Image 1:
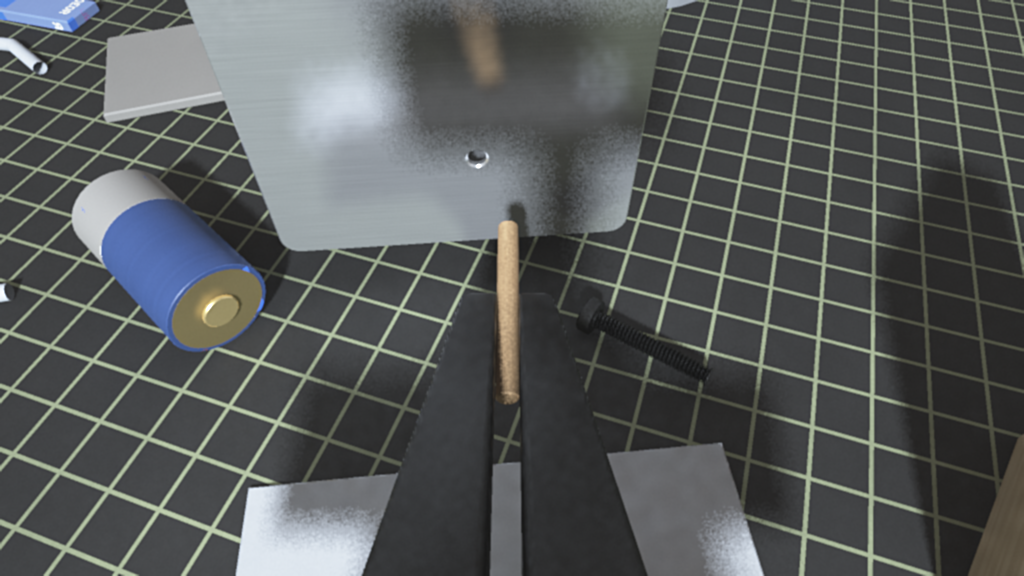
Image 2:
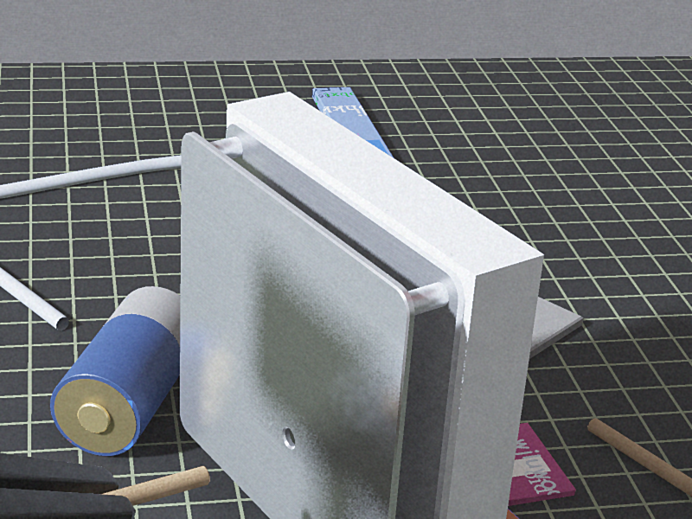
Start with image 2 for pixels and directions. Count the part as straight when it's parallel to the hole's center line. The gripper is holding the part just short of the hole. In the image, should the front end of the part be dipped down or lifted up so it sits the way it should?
up
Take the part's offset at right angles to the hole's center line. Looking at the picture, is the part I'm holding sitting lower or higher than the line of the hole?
lower
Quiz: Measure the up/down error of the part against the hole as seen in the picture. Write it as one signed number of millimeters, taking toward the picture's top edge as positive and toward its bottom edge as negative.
-2 mm
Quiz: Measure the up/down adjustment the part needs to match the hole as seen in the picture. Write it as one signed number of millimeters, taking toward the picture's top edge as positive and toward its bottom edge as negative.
+2 mm
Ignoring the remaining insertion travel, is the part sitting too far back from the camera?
No.
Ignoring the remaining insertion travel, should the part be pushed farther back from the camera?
Yes.
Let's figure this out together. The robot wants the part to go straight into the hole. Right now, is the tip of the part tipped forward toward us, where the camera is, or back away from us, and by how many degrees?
Forward toward us, 4 degrees.
